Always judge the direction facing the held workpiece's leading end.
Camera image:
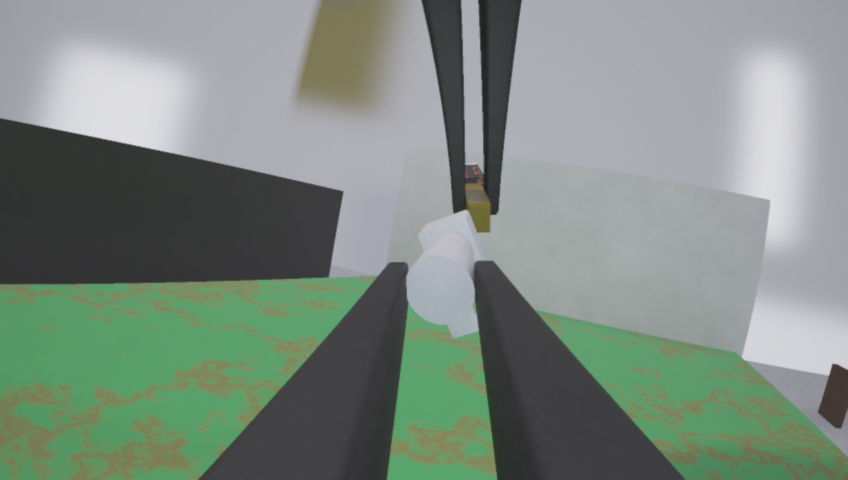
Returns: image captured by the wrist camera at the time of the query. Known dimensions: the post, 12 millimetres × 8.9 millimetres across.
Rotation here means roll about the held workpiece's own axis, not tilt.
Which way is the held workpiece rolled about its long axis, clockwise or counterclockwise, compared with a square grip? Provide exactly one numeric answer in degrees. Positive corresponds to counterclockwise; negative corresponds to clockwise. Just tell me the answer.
-21
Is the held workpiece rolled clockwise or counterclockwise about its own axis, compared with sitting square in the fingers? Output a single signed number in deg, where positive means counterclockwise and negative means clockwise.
-21
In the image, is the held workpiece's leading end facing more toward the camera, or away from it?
away
